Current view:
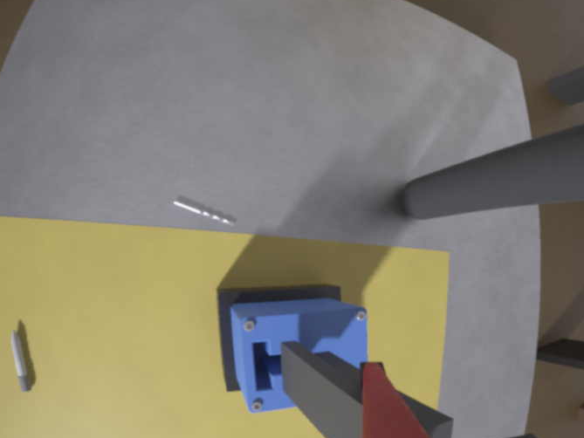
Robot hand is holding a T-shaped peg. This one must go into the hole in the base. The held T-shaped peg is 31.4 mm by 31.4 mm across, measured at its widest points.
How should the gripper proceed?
Tilt the T-shaped peg's rear end 4 degrees left, pivoting on its tip. Move the T-shaped peg 14 mm left and 3 mm down in the image. Then push it straight in.
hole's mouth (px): (279, 364)
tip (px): (305, 363)
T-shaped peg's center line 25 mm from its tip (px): (322, 377)
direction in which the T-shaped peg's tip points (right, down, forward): [-0.49, 0.00, 0.87]
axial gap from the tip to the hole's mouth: 13 mm
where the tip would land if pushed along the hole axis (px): (299, 357)
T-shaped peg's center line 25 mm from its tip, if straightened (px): (320, 376)
